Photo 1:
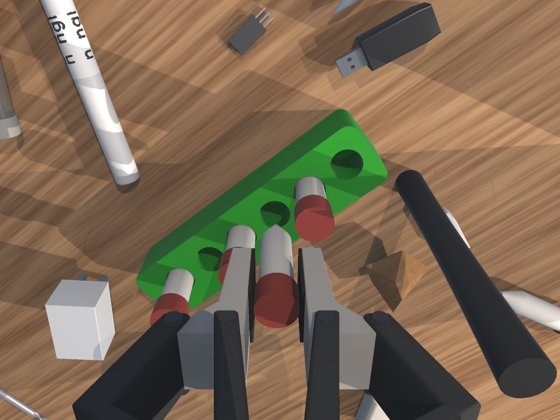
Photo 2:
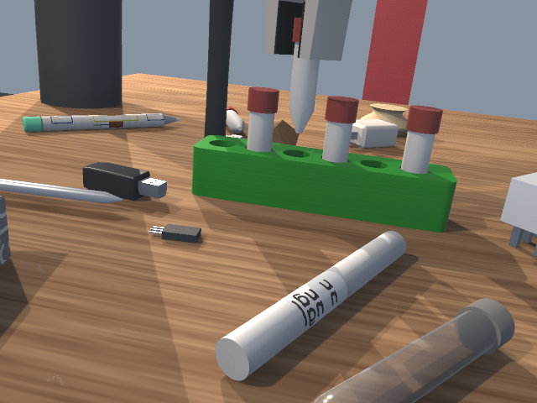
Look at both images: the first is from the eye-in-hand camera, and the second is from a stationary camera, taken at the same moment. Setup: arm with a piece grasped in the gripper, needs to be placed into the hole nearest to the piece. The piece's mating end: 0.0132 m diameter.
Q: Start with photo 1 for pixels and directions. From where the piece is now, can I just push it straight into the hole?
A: Yes. It's lined up and straight, so slide it straight in.
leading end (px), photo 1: (275, 227)
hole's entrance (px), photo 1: (274, 214)
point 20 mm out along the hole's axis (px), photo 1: (274, 237)
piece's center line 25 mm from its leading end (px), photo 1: (276, 259)
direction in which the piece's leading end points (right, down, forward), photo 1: [-0.01, -0.47, 0.88]
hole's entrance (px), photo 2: (296, 153)
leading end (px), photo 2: (298, 132)
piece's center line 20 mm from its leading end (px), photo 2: (302, 94)
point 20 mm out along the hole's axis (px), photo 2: (300, 115)
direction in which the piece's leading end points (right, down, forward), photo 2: [-0.08, 0.94, 0.34]
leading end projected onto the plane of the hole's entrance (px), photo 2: (296, 153)
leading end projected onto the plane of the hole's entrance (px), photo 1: (275, 215)
